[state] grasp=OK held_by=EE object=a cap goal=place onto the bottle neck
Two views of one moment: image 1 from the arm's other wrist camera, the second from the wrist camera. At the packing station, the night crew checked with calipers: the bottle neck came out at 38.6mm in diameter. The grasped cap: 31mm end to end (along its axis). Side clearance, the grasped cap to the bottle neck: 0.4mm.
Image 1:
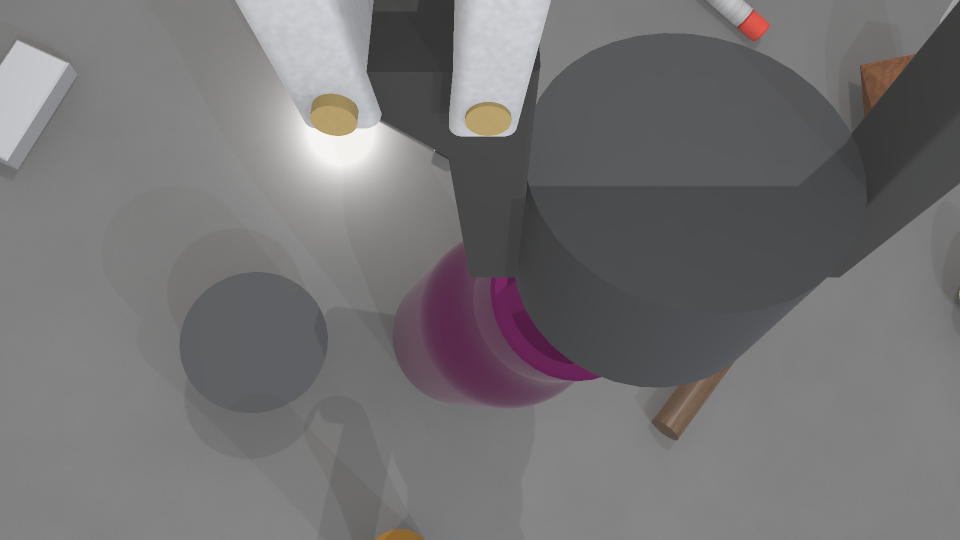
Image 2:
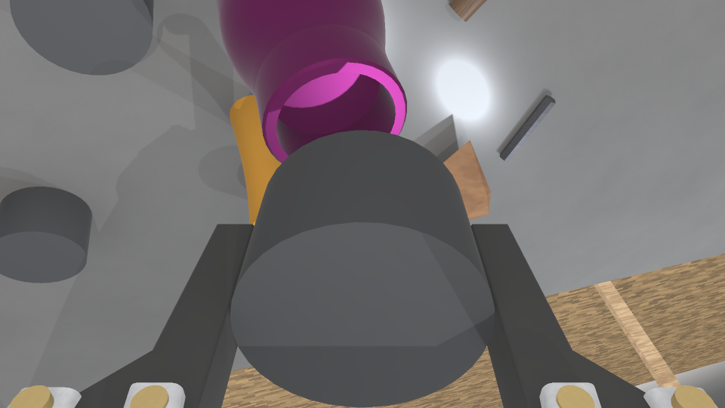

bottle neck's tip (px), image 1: (576, 292)
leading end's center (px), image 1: (641, 263)
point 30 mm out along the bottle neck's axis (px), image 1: (642, 267)
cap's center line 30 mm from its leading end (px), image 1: (691, 160)
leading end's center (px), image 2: (362, 221)
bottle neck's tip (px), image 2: (337, 124)
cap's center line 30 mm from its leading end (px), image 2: (362, 325)
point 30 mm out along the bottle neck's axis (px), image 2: (366, 210)
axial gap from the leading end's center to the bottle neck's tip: 33 mm
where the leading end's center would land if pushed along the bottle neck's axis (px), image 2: (331, 125)
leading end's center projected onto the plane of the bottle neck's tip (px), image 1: (568, 291)
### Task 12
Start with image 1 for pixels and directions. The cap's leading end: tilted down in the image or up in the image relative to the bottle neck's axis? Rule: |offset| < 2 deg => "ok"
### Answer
down
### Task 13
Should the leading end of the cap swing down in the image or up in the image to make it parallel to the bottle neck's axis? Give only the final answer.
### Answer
up
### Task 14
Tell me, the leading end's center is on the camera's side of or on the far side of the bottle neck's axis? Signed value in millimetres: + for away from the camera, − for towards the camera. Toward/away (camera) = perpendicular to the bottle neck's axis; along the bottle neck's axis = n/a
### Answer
-2
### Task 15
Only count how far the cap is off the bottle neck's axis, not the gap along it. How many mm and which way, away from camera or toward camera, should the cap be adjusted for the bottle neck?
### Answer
2 mm away from the camera.
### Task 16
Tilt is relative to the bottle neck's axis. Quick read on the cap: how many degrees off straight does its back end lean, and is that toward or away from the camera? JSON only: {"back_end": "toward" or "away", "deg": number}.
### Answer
{"back_end": "toward", "deg": 7.6}
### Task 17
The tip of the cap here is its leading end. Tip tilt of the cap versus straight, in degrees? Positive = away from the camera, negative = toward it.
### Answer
+7.6°
